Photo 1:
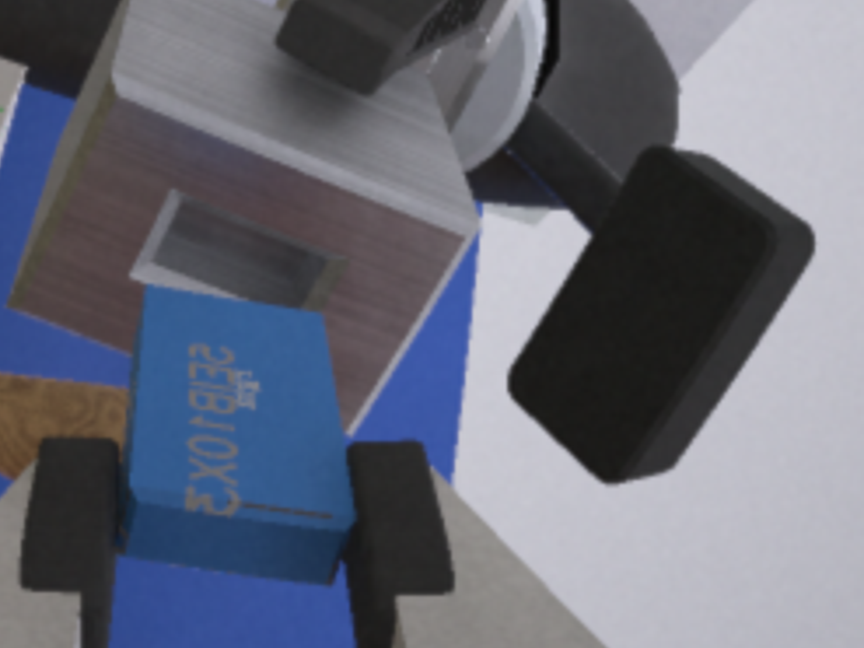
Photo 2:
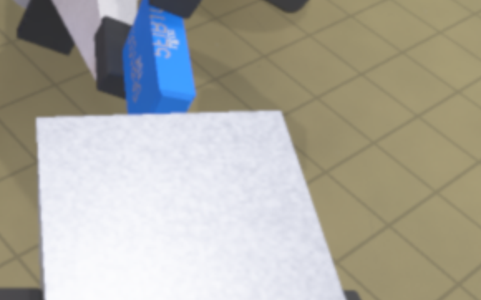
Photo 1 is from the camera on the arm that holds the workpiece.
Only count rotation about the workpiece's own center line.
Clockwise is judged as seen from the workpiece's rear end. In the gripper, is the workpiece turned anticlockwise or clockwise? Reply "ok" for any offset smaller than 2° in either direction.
clockwise
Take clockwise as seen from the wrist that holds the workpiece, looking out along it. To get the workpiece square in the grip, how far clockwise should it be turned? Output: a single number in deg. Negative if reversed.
-10
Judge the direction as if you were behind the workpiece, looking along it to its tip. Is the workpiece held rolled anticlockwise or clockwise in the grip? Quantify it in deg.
clockwise, 10°
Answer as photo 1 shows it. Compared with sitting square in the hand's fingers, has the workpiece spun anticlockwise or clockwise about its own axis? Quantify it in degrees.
clockwise, 10°
